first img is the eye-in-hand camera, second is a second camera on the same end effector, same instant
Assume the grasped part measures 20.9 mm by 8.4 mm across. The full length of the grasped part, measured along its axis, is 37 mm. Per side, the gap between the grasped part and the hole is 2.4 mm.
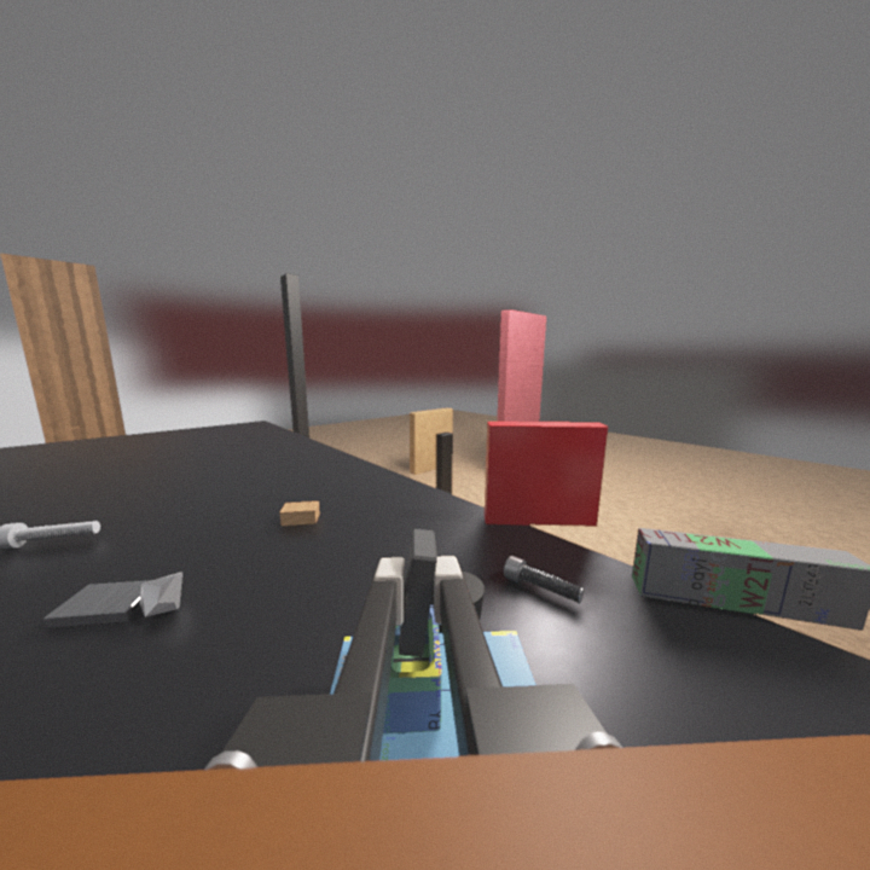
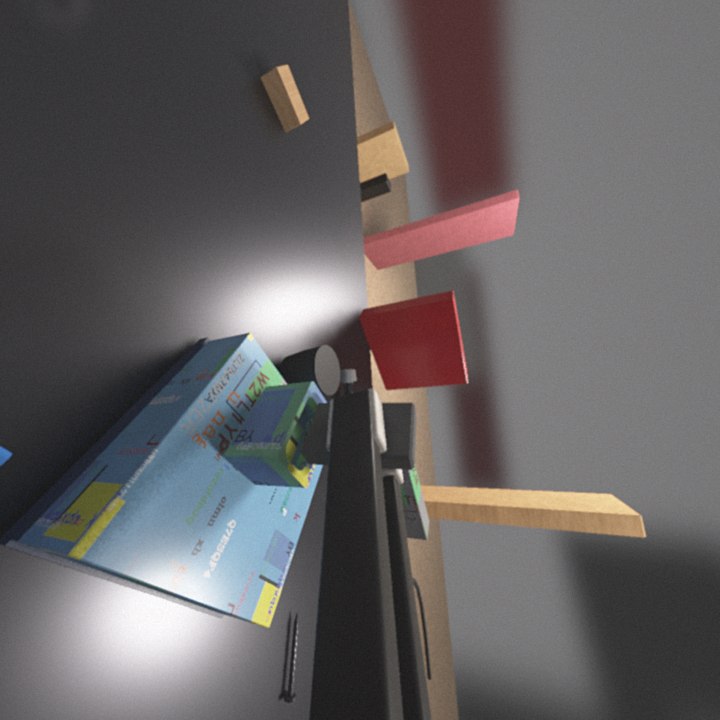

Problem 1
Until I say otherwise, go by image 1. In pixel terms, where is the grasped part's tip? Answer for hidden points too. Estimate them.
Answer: (411, 635)
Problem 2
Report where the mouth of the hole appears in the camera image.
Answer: (411, 637)
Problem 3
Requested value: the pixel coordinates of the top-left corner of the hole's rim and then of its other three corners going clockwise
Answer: (395, 612), (428, 611), (430, 666), (390, 668)
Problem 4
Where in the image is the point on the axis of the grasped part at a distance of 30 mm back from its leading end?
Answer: (421, 559)
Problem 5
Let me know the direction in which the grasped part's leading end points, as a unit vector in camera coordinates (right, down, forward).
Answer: [-0.14, 0.98, 0.16]
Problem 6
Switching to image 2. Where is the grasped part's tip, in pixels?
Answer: (311, 432)
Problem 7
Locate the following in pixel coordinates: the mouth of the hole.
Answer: (309, 431)
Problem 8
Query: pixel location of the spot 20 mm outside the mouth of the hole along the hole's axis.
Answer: (360, 430)
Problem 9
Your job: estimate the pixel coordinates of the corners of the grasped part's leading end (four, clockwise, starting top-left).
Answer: (316, 405), (321, 416), (306, 461), (299, 450)
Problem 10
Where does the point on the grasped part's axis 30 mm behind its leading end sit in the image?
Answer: (394, 433)
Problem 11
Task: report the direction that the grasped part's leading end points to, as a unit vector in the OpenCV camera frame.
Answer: [-0.96, 0.05, 0.28]
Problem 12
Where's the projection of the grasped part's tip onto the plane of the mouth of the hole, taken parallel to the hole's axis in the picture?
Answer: (309, 432)
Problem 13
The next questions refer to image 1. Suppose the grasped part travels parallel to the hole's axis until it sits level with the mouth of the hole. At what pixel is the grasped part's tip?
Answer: (411, 637)
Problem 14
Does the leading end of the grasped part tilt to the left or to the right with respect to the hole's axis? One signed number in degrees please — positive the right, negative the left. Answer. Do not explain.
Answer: -7.7
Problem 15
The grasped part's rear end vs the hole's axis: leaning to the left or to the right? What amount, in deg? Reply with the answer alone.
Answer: right, 7.7°
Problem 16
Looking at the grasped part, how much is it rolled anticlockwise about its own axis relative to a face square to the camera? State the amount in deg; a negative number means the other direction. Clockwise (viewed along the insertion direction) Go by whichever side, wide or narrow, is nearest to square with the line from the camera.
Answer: +5.1
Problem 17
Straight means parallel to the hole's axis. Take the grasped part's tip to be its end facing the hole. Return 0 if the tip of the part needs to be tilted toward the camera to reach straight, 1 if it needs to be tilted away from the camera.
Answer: 1
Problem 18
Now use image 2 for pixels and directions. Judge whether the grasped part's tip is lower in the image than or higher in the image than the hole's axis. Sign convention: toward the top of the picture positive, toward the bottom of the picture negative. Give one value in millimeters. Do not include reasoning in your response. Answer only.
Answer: -0.2
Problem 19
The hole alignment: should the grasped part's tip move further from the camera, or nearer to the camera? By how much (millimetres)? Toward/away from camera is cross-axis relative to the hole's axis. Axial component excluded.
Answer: further, 0.2 mm
